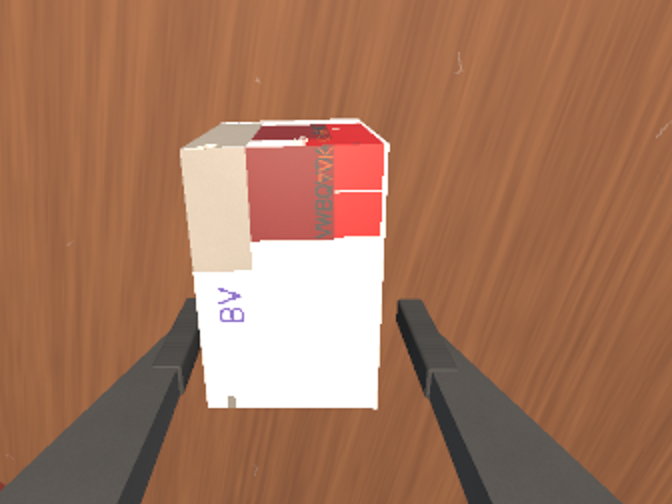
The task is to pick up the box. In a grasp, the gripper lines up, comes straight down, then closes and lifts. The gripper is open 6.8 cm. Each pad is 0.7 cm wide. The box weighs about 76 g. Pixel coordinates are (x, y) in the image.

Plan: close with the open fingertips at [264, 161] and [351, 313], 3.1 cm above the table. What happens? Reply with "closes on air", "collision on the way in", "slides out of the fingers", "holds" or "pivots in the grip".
collision on the way in
